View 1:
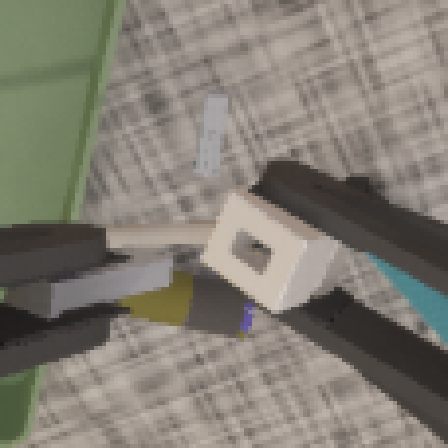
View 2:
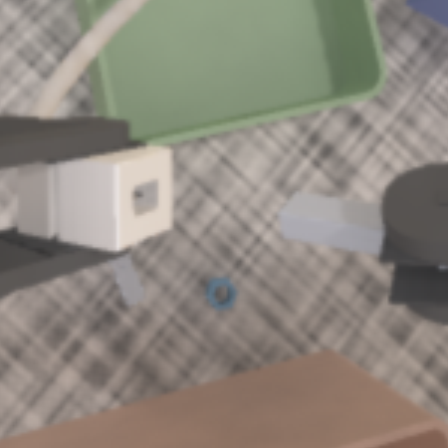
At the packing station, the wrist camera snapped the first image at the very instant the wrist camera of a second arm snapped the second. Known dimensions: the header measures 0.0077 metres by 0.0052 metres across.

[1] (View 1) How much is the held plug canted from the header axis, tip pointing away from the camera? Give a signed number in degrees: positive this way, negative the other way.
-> 0
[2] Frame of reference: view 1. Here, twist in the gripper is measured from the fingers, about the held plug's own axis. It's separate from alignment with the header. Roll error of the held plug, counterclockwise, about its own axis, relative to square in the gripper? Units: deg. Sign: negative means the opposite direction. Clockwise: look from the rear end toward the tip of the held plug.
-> -9
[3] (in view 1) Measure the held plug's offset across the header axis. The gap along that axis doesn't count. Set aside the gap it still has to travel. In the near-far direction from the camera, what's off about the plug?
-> It's too far from the camera.
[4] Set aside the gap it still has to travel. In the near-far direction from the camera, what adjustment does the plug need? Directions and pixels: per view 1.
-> Move it nearer the camera.
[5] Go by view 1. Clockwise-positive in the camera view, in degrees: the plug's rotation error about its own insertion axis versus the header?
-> -18°
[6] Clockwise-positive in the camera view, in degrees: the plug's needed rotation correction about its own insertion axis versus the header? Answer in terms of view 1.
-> 18°
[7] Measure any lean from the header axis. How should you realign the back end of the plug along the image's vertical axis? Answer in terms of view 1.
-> Tilt it down
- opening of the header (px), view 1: [251, 251]
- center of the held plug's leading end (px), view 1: [154, 266]
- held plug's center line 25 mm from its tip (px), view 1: [47, 289]
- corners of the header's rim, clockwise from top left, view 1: [239, 226], [274, 250], [262, 276], [228, 252]
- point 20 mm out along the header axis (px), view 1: [186, 270]
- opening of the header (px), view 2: [146, 197]
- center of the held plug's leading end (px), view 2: [287, 213]
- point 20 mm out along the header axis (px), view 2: [250, 213]
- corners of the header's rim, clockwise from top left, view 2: [133, 186], [158, 178], [159, 208], [133, 218]
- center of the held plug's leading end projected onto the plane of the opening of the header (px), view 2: [155, 194]
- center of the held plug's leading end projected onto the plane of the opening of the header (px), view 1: [238, 242]
